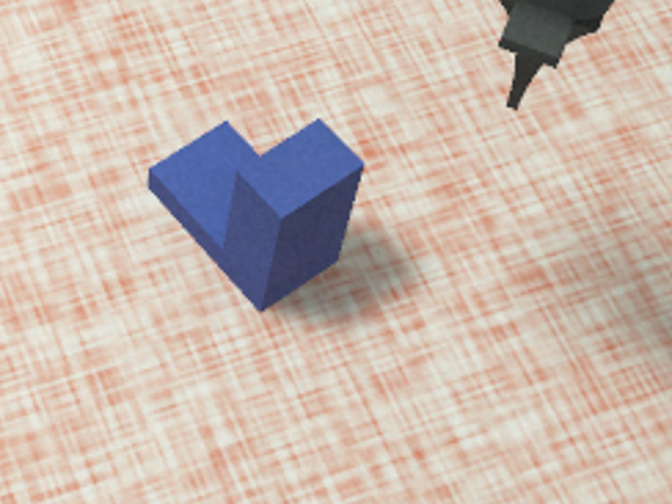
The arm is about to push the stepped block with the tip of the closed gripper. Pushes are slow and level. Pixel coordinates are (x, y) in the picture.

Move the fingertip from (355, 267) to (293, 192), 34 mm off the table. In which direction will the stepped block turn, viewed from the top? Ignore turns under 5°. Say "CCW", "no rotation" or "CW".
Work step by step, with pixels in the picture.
In the picture, it goes mostly up.
The center of mass is at (270, 210). Projected to the push's height, it's at (272, 204).
The push's line passes right of the center of mass.
Pushing up, right of the center of mass, turns it counterclockwise.
Answer: CCW
